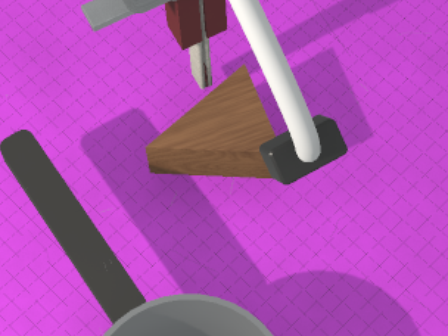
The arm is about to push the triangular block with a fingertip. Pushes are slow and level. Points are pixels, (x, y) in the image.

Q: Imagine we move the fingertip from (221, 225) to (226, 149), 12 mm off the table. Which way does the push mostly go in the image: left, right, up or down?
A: up

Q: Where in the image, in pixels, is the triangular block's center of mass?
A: (225, 134)

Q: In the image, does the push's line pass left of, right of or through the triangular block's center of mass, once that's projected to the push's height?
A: Through it

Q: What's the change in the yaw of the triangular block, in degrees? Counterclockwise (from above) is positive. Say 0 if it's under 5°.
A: 0
